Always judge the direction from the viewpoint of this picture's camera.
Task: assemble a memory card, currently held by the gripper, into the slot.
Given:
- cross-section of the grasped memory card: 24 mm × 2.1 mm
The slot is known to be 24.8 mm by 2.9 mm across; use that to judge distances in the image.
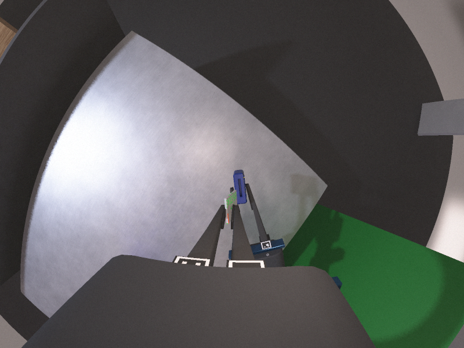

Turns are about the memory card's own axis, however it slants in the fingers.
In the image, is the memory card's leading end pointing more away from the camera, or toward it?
Away
